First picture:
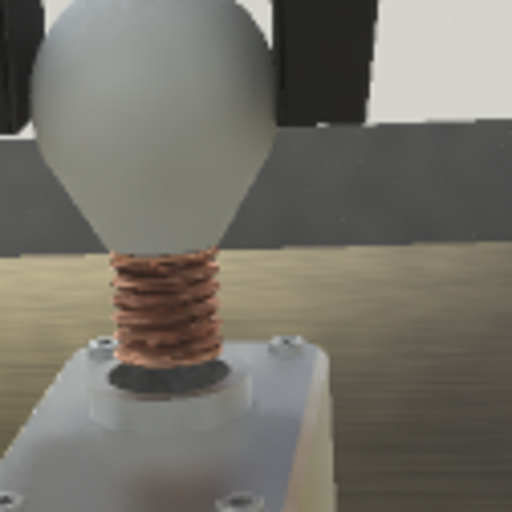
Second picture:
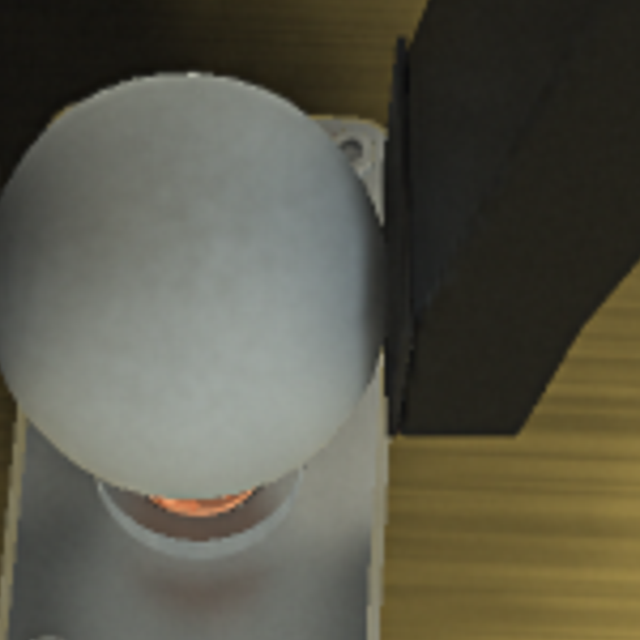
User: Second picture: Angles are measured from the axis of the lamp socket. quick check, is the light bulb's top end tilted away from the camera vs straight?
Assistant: no

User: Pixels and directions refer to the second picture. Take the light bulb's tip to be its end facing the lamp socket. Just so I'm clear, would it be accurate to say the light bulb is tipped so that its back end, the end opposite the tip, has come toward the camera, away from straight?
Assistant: Yes

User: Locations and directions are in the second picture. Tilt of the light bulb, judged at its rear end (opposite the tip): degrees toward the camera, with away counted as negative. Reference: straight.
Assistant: 3°

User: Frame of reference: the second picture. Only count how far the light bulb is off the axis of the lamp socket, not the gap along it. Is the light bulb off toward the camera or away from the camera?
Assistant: toward the camera

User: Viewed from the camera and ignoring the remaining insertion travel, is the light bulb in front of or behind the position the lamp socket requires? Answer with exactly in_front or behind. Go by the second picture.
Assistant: in_front

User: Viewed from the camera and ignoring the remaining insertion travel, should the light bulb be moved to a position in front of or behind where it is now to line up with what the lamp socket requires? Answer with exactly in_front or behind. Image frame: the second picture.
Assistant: behind
